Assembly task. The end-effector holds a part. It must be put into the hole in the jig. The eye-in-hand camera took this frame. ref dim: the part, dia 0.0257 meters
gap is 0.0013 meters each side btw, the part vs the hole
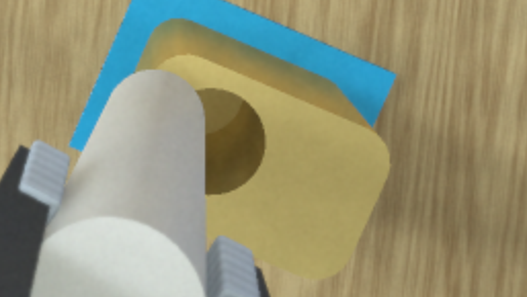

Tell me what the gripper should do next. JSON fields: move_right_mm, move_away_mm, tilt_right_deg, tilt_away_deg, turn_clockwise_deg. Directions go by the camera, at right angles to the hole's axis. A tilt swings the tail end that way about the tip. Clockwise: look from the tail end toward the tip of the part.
{"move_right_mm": 13.6, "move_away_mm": 8.7, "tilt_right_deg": 3, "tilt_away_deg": 4, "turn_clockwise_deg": 0}
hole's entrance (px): [211, 141]
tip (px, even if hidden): [154, 118]
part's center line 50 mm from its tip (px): [141, 175]
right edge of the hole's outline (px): [265, 134]
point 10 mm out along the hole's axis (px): [213, 154]
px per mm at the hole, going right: 3.8
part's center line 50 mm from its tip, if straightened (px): [157, 191]
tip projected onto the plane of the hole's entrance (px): [154, 116]
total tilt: 5°
